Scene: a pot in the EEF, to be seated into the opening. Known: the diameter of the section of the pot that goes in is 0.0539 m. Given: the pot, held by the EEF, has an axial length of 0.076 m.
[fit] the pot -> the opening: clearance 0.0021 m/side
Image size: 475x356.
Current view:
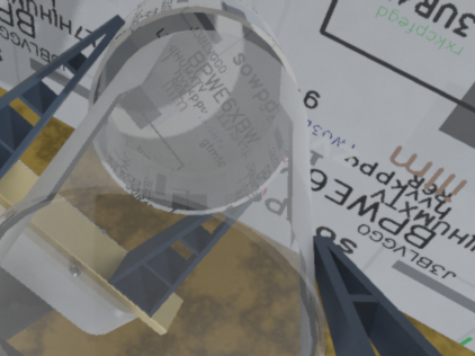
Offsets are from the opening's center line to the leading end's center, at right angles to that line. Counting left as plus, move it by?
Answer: 2.7 mm
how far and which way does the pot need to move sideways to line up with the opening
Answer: 2.7 mm left
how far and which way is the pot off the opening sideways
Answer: 2.7 mm right
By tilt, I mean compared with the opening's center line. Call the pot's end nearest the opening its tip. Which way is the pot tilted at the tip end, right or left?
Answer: Right
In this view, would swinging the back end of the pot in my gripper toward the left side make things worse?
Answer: Yes
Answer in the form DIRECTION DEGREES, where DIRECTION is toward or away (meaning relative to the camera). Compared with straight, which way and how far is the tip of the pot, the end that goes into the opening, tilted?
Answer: toward 7
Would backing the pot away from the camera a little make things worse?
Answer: No
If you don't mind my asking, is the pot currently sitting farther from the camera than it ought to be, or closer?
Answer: closer
